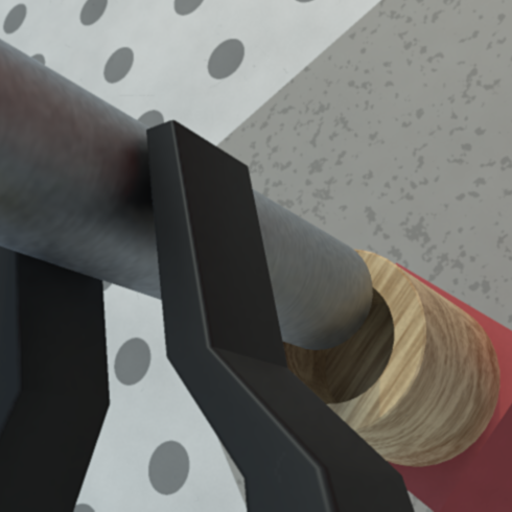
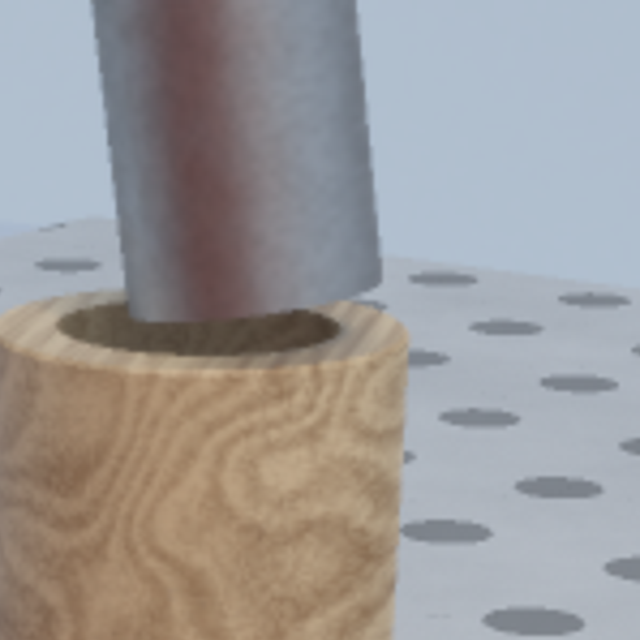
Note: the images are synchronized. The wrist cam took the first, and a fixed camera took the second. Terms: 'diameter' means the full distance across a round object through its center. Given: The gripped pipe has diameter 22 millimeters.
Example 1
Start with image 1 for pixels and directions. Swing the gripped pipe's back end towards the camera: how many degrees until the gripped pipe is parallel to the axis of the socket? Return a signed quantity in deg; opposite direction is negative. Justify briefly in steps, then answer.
Tip at (318, 293)
50 mm back along its center line: (181, 230)
If it were straight, that would be at (155, 202)
The difference has a component of 33.2 px towards the camera
At about 4.52 px/mm, that's 33.2 / 4.52 = 7.3 mm
Its back end leans asin(7.3 / 50) = 8° that way, so its tip points away from the camera
Answer: -8
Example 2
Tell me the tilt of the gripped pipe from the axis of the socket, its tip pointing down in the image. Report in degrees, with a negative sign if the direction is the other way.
-2
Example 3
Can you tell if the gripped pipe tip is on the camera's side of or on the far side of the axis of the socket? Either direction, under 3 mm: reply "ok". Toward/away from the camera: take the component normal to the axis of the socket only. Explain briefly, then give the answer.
Image 1: tip at (318, 293), socket at (333, 339)
Image 2: tip at (255, 297), socket at (198, 326)
Let g be the gap along the axis, d the offset away from image 1's camera, and s the offset downward in image 1
s ≈ -6.4 mm
In image 1 it looks 6.4 mm out along the axis: 0.54 g + 0.84 d + 0.03 s = 6.4
In image 2 it looks 2.5 mm out along the axis: 0.98 g - 0.01 d + 0.2 s = 2.5
Solving: g = 3.9 mm, d = 5.3 mm
Answer: Far side
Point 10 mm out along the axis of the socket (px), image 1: (306, 325)
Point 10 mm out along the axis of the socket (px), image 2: (202, 211)
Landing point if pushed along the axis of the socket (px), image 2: (253, 342)
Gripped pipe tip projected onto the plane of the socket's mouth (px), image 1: (328, 299)
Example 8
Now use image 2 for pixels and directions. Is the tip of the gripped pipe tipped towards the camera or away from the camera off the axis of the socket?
Towards
